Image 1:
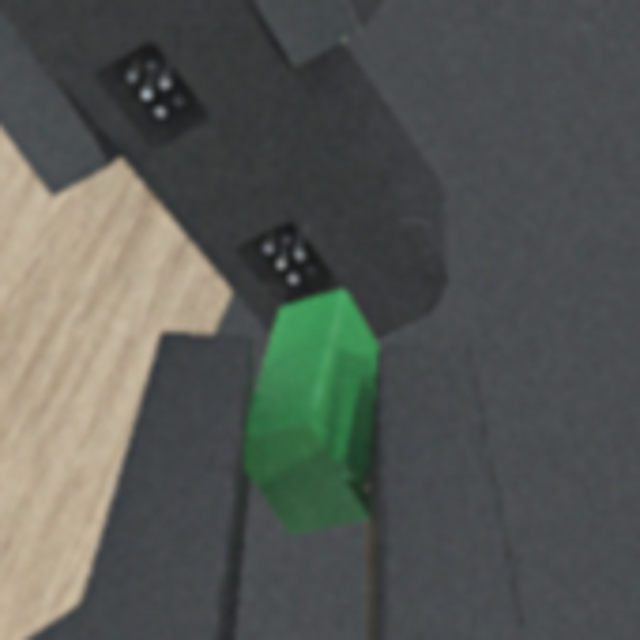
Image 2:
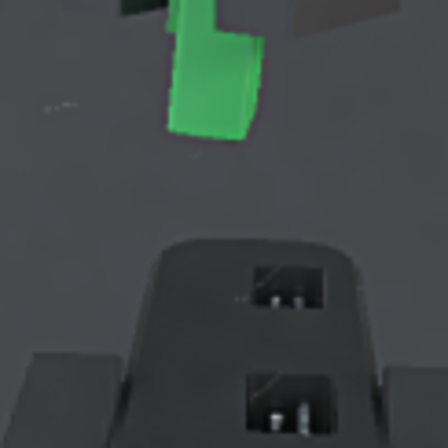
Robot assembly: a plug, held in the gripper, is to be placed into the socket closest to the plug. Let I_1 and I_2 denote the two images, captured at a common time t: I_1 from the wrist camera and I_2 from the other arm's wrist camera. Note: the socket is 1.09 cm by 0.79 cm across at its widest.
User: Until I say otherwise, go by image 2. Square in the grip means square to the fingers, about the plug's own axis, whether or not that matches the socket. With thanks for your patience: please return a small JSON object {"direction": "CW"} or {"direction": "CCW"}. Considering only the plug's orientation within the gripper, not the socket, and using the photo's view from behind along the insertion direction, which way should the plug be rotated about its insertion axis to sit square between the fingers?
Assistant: {"direction": "CW"}
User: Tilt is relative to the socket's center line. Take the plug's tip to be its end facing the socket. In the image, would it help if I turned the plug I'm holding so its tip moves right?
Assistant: Yes
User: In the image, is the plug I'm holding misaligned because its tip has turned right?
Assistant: No
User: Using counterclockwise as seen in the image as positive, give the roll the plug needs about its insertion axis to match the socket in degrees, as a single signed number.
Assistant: 6
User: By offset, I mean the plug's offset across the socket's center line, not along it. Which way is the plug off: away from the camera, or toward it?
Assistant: toward
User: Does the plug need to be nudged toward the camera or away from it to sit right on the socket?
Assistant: Away from it
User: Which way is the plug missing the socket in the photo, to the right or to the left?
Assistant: It's missing it to the left.
